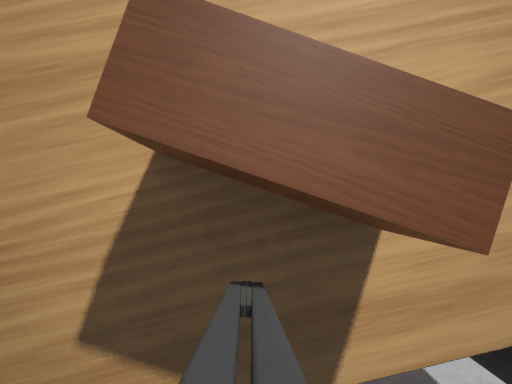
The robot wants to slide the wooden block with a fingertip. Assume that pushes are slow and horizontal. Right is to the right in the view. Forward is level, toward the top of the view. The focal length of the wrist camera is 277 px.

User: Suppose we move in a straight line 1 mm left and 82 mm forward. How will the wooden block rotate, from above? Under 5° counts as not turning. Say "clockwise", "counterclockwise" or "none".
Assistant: clockwise

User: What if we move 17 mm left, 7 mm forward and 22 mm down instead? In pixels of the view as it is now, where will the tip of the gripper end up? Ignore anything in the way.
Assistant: (216, 262)
